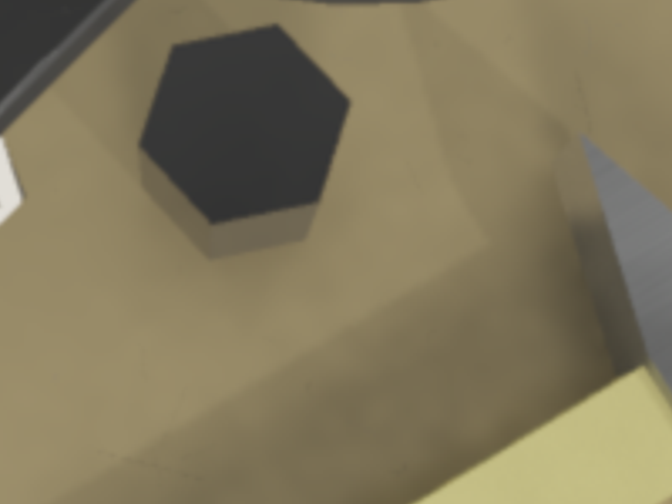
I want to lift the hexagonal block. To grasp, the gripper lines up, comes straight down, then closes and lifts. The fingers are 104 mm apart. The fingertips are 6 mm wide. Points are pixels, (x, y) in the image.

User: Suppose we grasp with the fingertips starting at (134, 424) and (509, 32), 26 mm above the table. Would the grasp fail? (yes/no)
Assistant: yes
